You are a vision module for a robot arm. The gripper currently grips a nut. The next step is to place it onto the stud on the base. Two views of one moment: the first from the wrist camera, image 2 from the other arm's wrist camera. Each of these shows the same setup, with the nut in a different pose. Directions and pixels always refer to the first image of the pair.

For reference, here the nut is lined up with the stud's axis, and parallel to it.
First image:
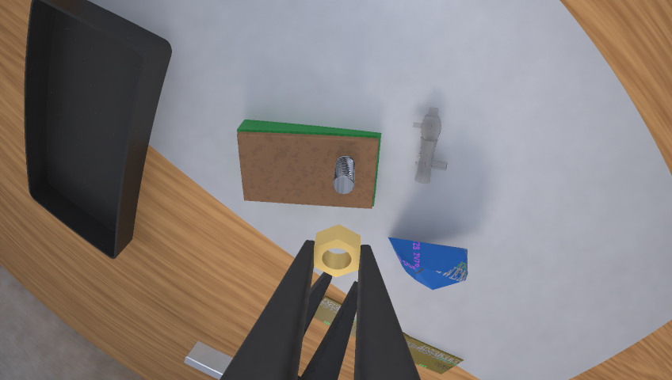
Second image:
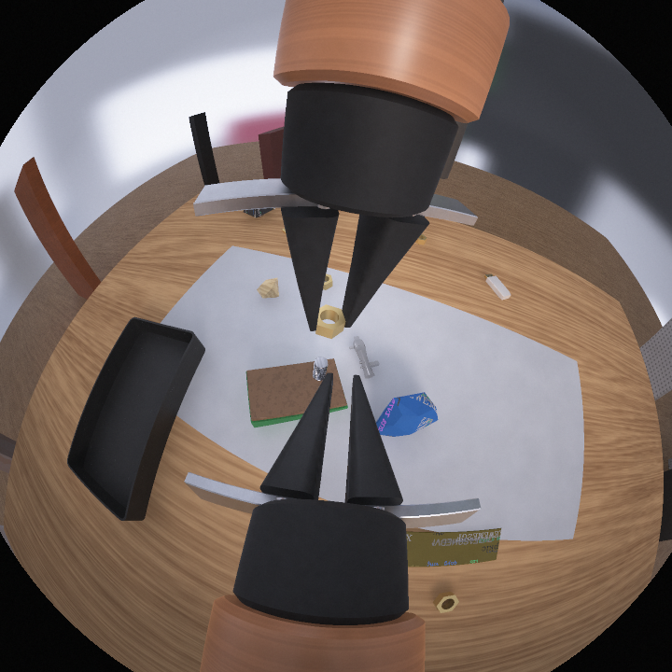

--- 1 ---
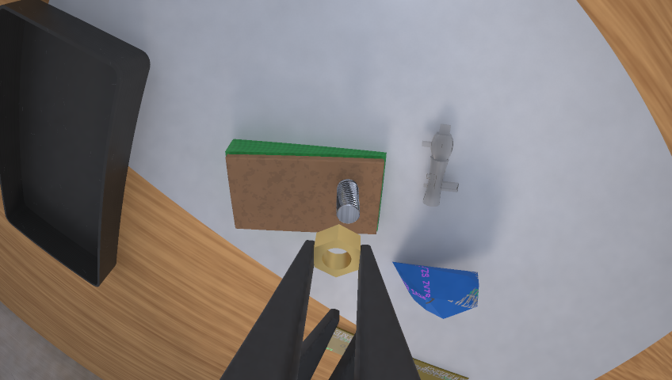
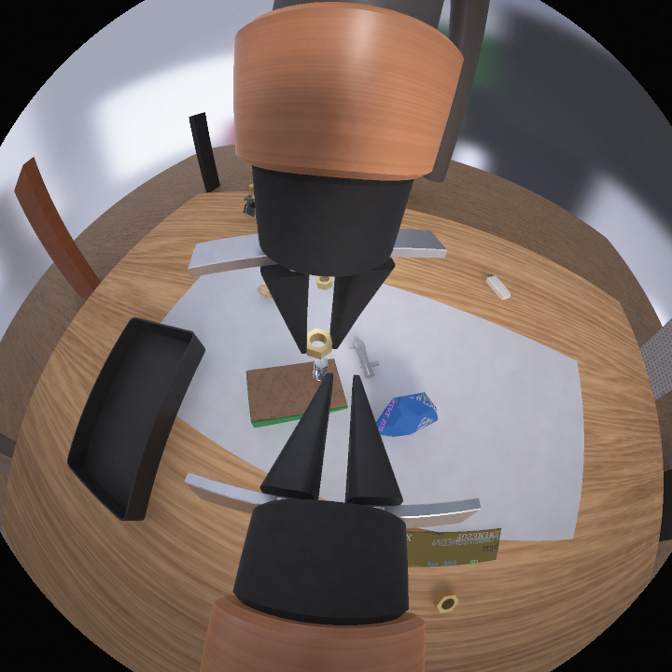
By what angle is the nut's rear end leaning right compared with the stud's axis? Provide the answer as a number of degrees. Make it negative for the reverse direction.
-3
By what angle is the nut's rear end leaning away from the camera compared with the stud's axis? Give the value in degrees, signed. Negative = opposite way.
0

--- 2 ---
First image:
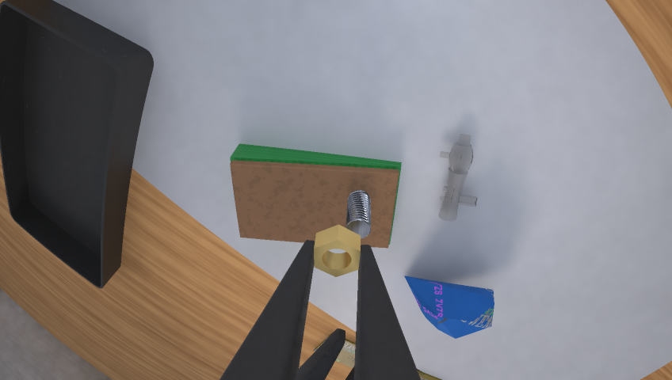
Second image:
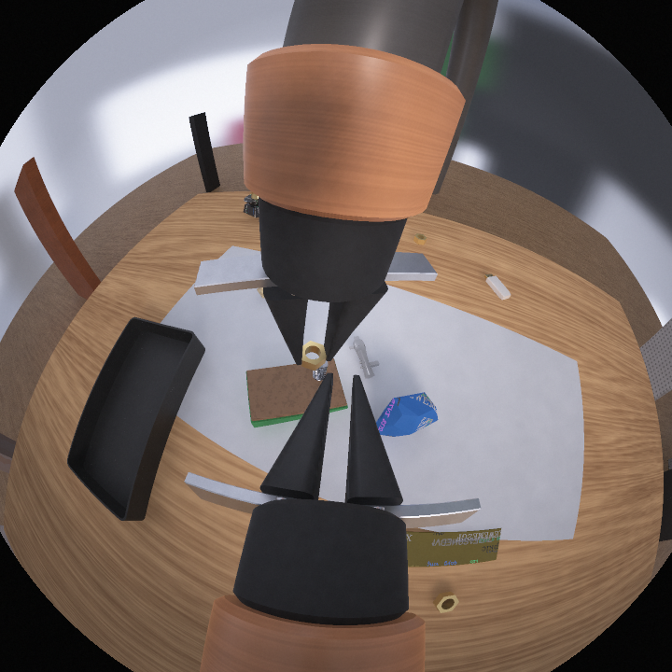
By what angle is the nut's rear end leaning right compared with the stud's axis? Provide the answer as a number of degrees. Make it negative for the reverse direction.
+1
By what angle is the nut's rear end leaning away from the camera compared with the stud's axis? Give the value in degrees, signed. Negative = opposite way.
+2

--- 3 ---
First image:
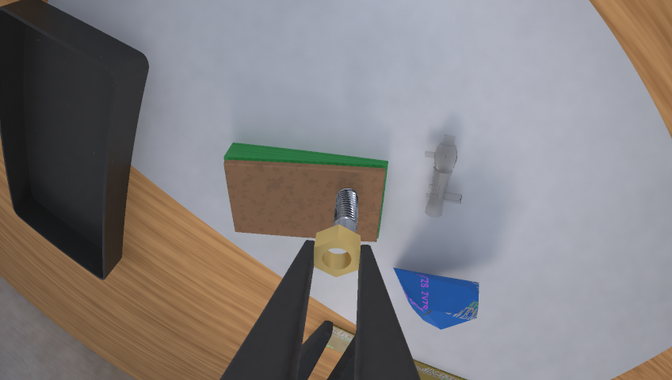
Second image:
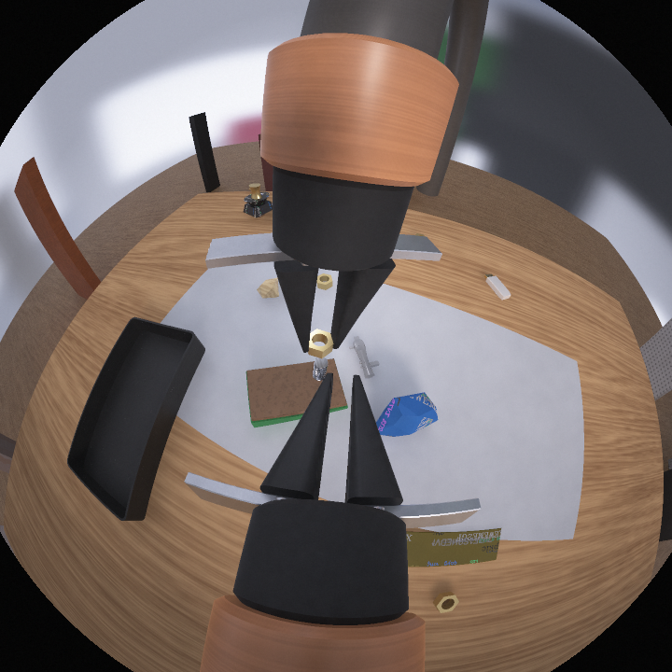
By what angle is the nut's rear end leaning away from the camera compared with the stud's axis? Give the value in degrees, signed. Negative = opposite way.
-3
